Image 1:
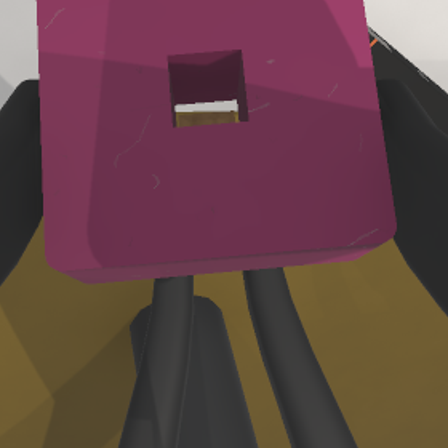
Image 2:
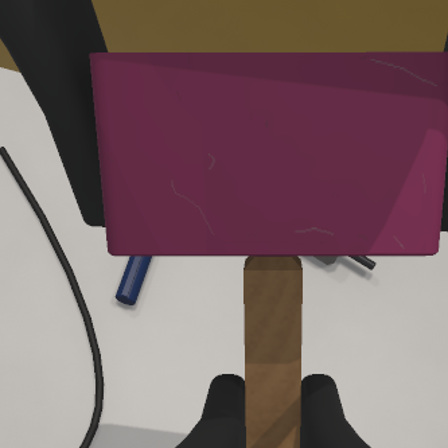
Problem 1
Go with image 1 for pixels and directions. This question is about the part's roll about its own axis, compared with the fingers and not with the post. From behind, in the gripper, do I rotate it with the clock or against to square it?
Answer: with
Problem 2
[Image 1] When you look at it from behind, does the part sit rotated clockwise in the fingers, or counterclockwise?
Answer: counterclockwise
